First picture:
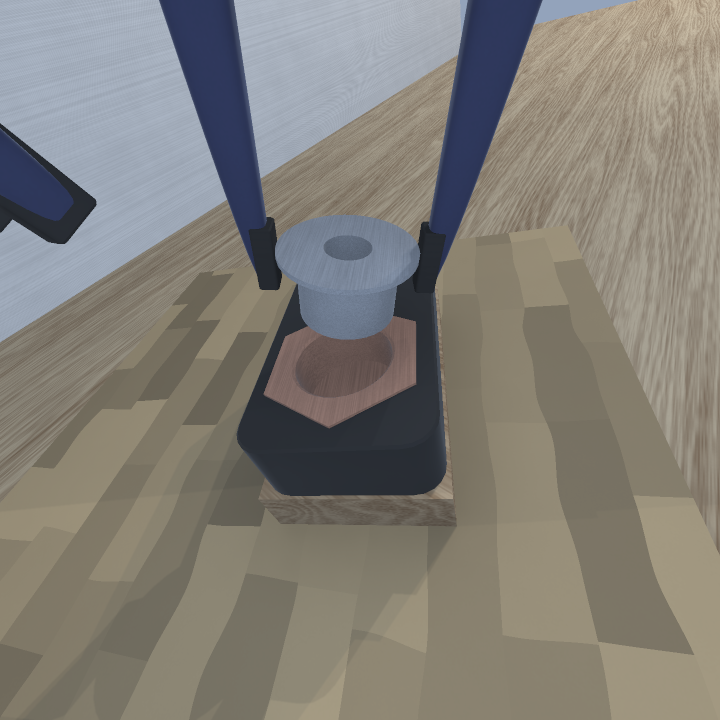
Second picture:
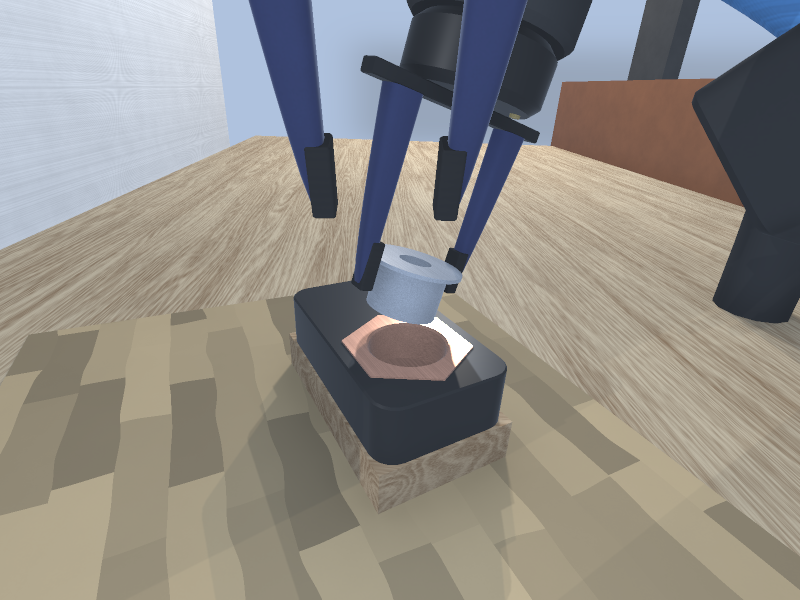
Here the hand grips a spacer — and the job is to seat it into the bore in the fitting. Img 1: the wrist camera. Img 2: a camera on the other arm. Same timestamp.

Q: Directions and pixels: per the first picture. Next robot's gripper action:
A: Tilt the spacer's rear end 14° left and 7° away from the camera, pivoting on its bottom. Shift the spacer 8.1 mm left and 12.6 mm toward the camera. Then guide it straight in.
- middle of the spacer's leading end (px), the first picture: (347,307)
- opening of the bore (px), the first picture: (342,356)
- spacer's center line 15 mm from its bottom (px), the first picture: (347,275)
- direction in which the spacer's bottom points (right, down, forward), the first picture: [-0.03, 0.69, 0.72]
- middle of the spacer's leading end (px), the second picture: (400,308)
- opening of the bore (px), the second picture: (407,343)
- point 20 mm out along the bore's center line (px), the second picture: (409,308)
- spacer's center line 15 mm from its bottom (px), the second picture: (408,281)
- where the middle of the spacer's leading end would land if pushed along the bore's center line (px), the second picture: (399,328)
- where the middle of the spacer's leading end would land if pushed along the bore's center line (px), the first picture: (354,331)
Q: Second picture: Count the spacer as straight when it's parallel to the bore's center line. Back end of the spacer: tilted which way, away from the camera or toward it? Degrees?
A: Away from the camera, 7°
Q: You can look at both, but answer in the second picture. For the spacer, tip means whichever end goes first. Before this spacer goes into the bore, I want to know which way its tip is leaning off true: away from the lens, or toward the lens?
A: Toward the lens
